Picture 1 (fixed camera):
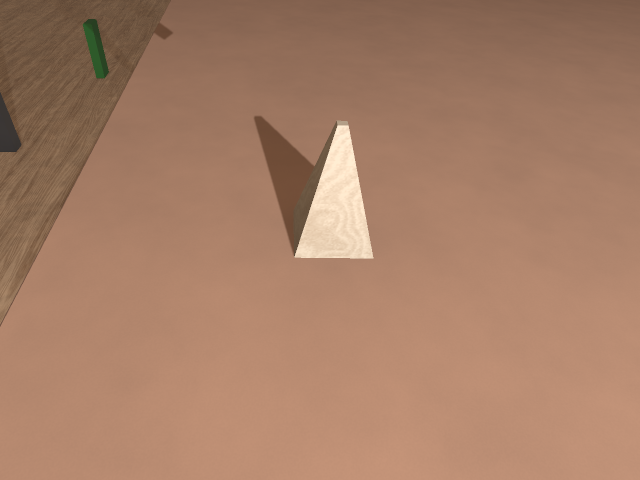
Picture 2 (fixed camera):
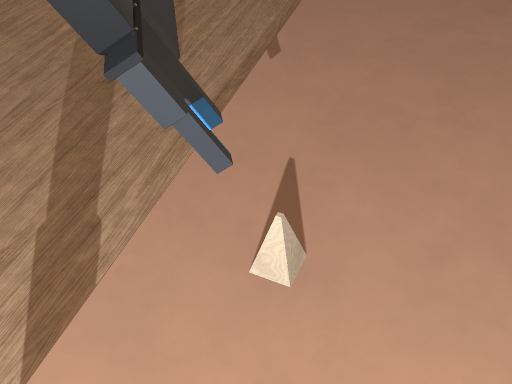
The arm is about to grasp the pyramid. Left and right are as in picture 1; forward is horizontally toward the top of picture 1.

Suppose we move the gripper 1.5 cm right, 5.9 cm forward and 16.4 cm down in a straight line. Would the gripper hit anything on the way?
Yes.
